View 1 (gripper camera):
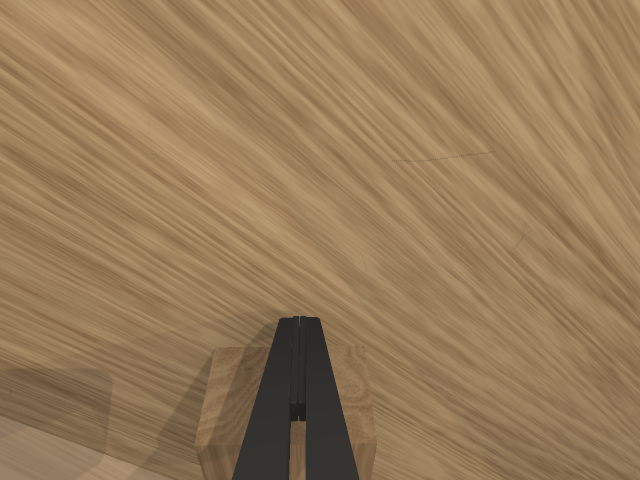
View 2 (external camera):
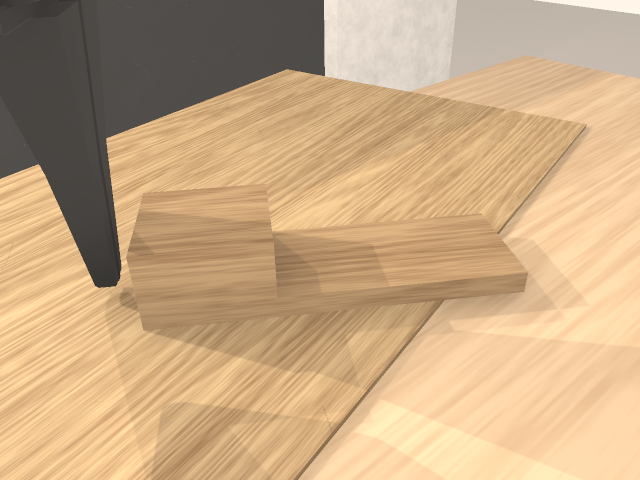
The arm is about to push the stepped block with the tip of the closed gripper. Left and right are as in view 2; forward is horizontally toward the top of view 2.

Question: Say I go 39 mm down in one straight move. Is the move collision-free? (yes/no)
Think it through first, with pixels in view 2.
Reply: Path of the gripper's tip: [109, 279] to [126, 344]
Height above the table: 6 mm to -33 mm
After 6 mm, a finger hits the table at [103, 290].
Answer: no
